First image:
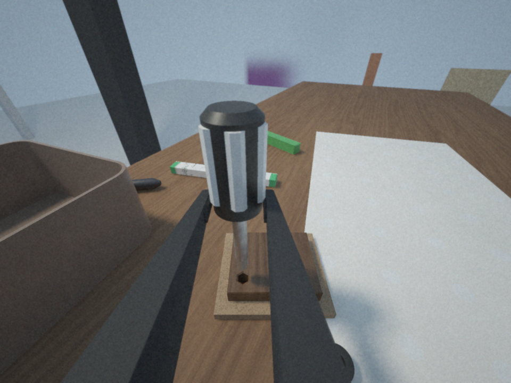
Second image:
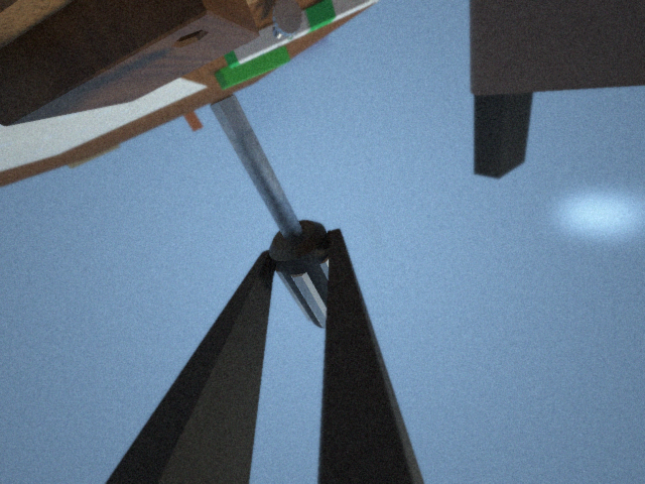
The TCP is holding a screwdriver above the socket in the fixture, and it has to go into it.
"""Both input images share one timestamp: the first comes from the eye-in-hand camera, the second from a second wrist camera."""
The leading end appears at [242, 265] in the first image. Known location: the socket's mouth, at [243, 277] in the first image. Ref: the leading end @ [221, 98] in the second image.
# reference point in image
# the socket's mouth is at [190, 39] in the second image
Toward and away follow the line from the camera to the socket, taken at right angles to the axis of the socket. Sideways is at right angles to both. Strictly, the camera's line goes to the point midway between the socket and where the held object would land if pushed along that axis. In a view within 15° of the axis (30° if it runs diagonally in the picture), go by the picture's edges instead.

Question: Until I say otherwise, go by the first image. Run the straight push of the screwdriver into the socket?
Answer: Yes. It's lined up and straight, so push it straight in.
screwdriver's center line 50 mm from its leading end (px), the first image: [238, 204]
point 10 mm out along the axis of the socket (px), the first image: [242, 268]
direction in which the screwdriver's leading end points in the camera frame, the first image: [0.00, 0.81, 0.59]
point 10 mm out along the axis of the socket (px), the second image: [215, 85]
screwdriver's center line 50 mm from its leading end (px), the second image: [296, 240]
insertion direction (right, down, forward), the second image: [-0.35, -0.76, -0.55]
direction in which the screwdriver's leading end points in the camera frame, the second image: [-0.35, -0.76, -0.55]
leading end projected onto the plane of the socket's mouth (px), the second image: [190, 39]
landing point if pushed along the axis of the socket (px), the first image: [243, 277]
